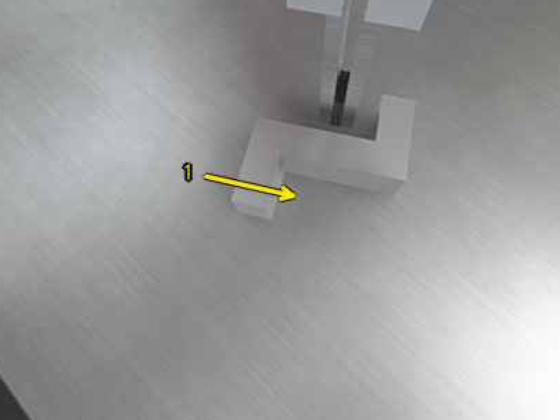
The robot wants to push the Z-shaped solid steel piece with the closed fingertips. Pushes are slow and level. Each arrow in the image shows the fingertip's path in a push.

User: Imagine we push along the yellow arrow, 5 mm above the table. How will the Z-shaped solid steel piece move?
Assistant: It slides, and turns counterclockwise by about 15° (seen from above).

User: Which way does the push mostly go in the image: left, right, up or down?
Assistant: right

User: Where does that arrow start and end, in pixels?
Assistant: From [206, 176] to [292, 195]
